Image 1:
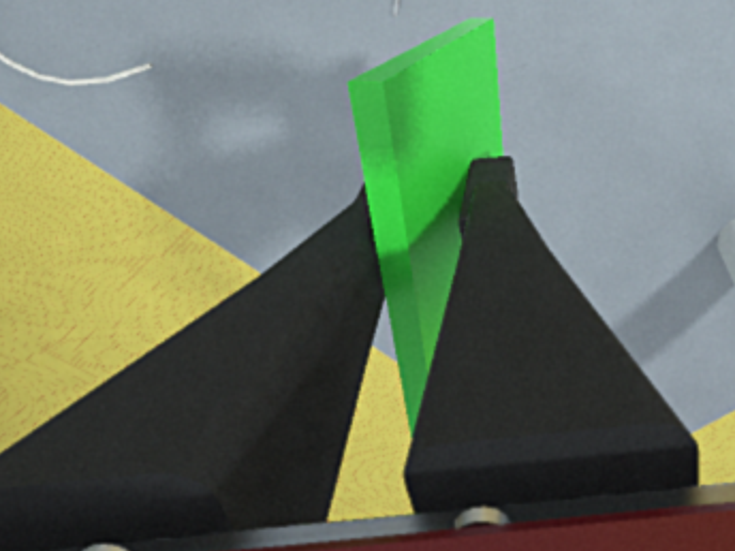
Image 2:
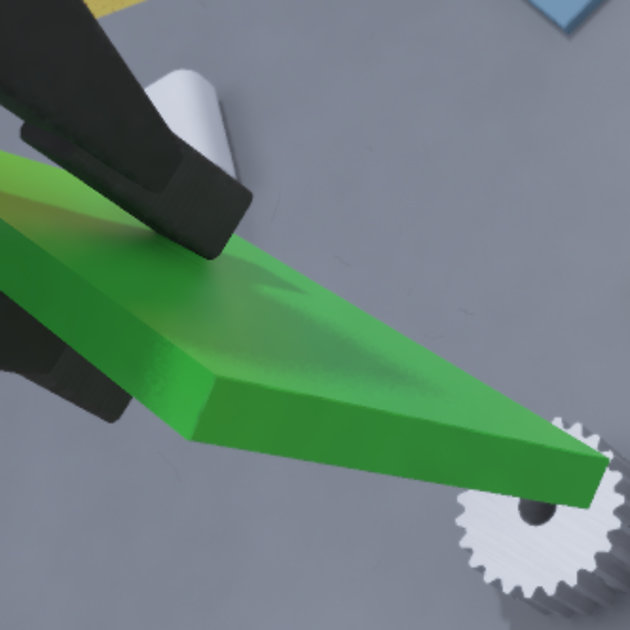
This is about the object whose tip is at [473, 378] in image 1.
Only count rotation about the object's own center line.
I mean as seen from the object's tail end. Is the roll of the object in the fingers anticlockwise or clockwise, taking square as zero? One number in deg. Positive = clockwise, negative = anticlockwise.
15
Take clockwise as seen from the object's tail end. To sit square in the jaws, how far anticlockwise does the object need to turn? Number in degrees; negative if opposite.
15
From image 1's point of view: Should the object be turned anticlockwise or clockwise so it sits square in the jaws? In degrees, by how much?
anticlockwise, 15°
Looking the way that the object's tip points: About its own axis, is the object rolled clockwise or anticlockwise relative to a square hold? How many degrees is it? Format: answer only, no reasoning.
clockwise, 15°
